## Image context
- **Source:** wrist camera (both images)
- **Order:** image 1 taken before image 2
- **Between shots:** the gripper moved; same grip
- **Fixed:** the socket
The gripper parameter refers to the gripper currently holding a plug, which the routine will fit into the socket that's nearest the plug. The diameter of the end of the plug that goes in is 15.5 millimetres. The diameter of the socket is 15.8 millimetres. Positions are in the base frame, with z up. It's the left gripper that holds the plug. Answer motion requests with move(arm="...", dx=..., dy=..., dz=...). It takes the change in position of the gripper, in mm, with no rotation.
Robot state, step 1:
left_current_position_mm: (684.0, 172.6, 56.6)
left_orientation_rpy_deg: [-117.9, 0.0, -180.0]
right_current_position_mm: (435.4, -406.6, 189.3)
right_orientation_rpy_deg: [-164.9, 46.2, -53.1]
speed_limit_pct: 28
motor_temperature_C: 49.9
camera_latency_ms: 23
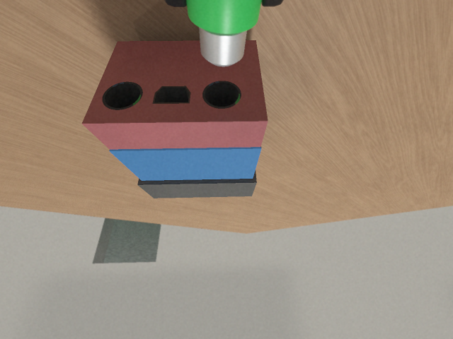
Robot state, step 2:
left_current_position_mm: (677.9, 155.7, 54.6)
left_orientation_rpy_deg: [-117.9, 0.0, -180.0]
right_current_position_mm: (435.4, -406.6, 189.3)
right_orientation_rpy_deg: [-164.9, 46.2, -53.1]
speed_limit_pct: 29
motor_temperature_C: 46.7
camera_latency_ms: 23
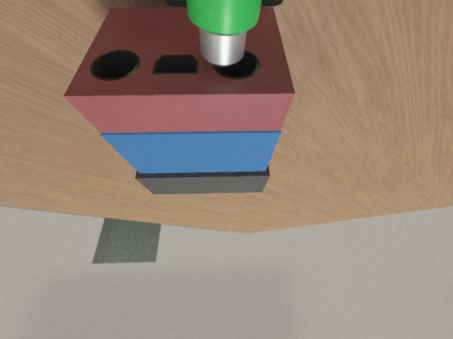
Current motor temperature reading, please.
46.7 C
